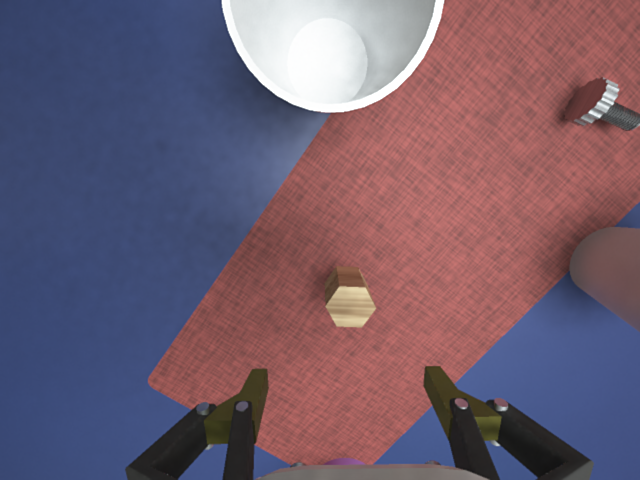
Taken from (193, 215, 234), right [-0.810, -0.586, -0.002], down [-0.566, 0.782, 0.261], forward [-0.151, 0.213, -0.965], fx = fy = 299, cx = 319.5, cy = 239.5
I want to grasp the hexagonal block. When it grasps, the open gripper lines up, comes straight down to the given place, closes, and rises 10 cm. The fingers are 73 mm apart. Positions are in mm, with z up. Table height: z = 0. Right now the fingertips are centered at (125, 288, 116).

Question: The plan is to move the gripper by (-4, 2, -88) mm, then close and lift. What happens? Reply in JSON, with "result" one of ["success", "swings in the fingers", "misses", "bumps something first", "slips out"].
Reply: {"result": "success"}

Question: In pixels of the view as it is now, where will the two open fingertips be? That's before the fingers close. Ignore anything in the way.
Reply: (290, 300) and (387, 298)

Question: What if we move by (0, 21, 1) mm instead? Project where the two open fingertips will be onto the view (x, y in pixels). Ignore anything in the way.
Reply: (243, 409) and (396, 407)

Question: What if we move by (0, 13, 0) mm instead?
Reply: (253, 397) and (406, 395)

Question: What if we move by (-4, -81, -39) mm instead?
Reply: (368, 229) and (504, 226)

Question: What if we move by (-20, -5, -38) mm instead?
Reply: (311, 345) and (433, 343)

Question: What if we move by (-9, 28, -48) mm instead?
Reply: (269, 362) and (382, 360)

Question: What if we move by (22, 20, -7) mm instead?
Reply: (211, 374) and (358, 372)

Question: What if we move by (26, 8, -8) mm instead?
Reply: (218, 351) and (368, 349)
